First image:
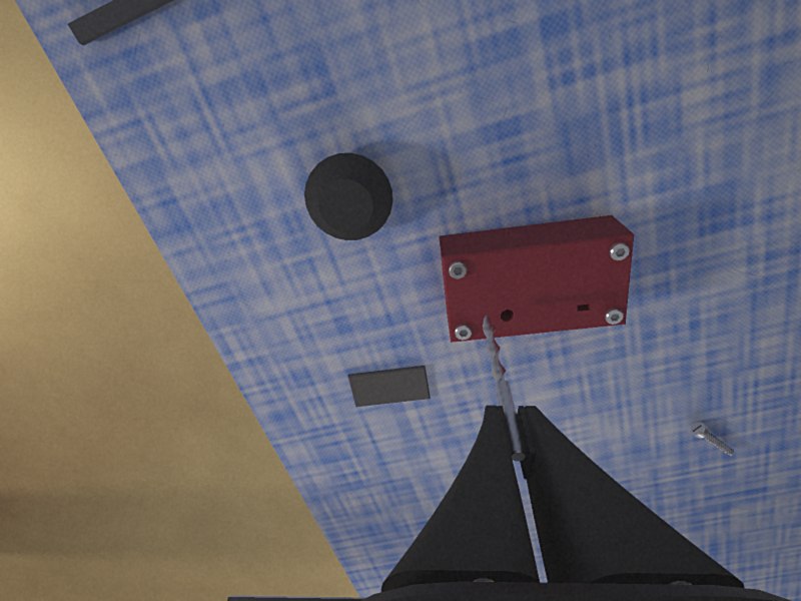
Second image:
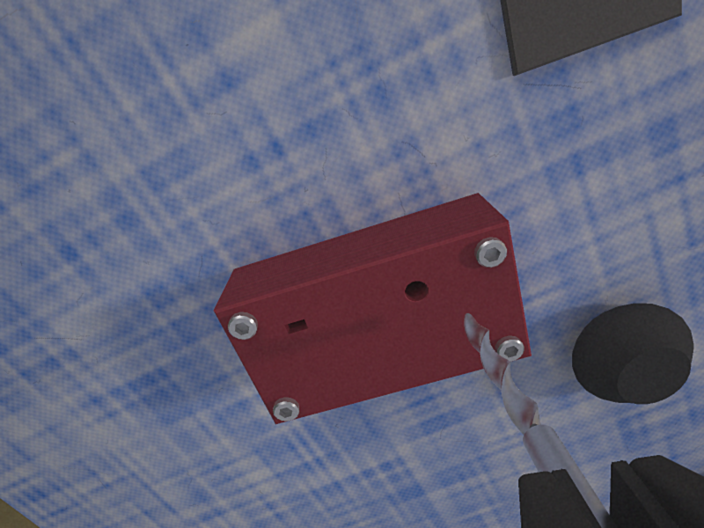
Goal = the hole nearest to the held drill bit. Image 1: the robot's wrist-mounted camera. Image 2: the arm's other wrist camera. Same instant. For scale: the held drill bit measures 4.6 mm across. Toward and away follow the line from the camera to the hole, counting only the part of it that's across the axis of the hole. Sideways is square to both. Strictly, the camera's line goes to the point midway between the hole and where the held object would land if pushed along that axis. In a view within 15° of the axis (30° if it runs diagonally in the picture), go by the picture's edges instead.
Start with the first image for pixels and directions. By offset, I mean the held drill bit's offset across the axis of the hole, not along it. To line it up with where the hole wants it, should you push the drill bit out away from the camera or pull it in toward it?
Push out
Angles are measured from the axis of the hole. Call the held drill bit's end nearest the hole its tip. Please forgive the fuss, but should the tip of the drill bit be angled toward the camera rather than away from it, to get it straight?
No
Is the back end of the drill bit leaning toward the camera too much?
No
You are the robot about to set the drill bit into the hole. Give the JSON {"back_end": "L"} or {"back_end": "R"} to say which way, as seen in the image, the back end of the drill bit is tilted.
{"back_end": "L"}
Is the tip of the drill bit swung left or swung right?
It's swung right.
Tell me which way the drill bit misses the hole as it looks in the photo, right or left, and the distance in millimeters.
Left, 7.8 millimeters
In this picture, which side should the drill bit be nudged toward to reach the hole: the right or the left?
It should be nudged toward the right.
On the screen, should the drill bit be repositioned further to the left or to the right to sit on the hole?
It should be repositioned further to the right.
